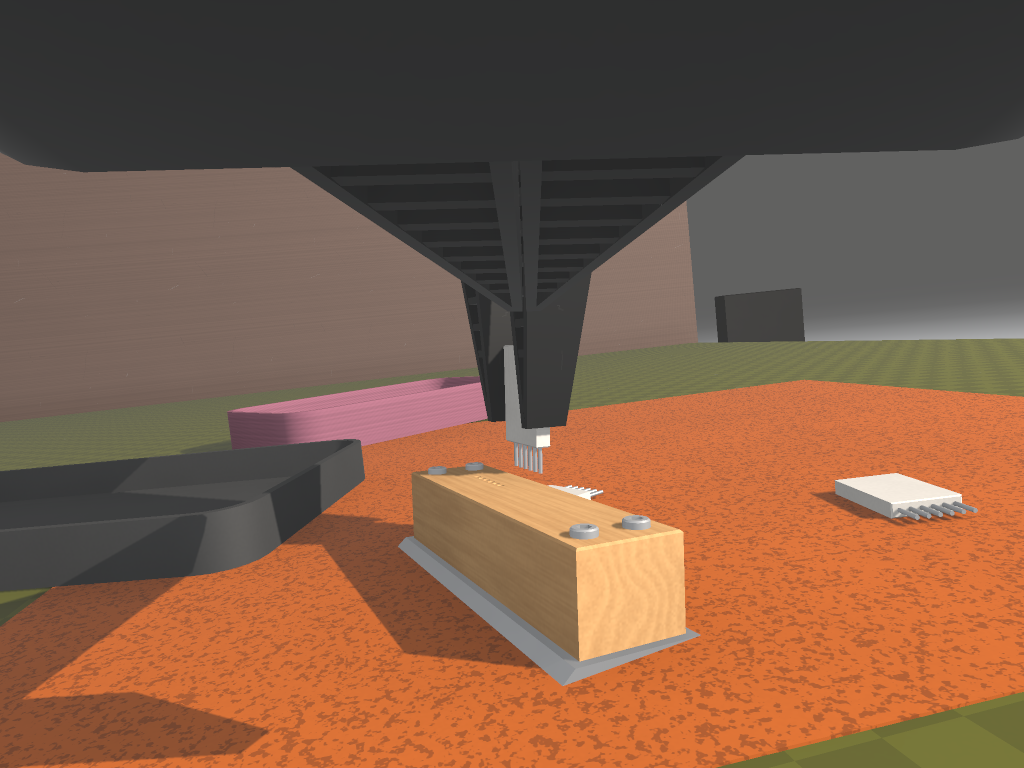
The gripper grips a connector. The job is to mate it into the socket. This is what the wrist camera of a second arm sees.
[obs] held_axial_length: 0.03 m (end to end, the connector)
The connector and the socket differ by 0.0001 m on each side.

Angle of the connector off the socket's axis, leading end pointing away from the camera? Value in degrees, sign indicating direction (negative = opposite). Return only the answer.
0

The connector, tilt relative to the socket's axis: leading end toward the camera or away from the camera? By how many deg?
0°

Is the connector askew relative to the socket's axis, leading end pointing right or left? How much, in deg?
0°

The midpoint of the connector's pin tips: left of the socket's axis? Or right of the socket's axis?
Right

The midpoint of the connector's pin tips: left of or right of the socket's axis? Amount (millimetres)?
Right, 9 mm

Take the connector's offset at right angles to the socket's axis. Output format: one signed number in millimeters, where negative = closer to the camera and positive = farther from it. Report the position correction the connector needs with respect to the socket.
-12
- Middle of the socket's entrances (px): [489, 480]
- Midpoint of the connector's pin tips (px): [528, 469]
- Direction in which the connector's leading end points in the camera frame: [0.03, 1.00, 0.05]
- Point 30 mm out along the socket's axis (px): [484, 345]

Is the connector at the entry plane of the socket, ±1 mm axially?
Yes
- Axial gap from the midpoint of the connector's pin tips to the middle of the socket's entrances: 0 mm
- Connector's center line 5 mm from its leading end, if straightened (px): [527, 448]
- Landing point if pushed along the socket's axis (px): [528, 470]
